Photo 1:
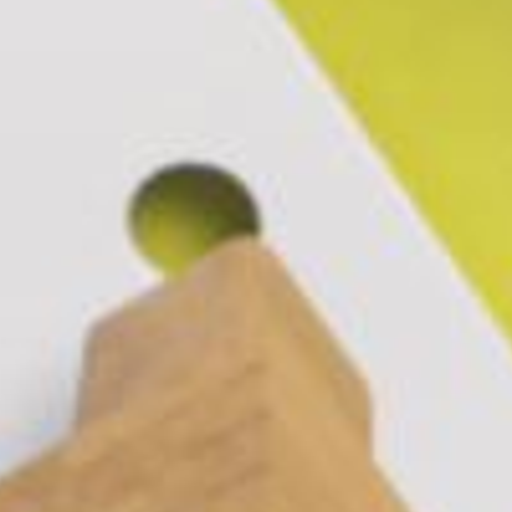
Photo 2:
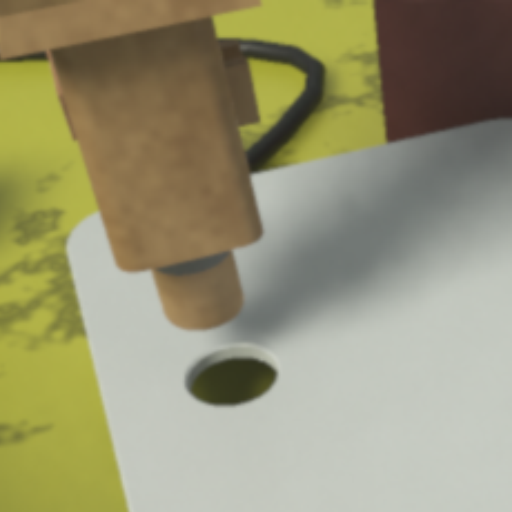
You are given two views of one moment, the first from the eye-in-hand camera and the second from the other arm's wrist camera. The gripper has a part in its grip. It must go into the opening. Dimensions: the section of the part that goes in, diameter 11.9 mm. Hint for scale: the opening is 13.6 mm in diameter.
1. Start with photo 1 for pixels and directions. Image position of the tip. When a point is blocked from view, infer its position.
(231, 303)

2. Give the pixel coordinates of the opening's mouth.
(192, 228)

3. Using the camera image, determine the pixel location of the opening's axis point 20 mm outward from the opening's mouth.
(177, 307)

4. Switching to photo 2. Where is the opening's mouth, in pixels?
(232, 373)

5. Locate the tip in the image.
(205, 307)

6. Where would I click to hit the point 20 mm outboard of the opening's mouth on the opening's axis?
(205, 262)

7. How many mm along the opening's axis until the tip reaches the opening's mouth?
8.4 mm

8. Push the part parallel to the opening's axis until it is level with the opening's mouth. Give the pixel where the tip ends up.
(216, 351)

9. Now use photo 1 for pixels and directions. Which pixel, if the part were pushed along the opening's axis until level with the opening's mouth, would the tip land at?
(236, 270)

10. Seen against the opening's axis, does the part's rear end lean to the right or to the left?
Right

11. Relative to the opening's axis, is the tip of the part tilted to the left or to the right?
Left

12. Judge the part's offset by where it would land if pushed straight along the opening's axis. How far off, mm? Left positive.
-5.0 mm

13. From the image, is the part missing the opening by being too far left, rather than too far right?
No

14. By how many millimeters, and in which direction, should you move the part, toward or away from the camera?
3.7 mm toward the camera

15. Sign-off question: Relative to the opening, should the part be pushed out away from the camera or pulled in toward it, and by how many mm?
In toward the camera, 3.7 mm

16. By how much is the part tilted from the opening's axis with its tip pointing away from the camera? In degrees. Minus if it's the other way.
-1
